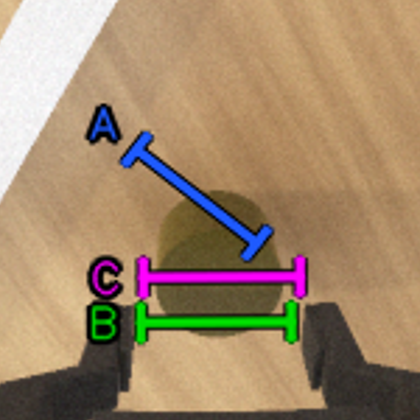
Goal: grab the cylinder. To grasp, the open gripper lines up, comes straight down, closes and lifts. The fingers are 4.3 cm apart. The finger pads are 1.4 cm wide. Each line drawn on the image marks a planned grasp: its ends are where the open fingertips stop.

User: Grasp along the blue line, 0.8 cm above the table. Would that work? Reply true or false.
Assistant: false
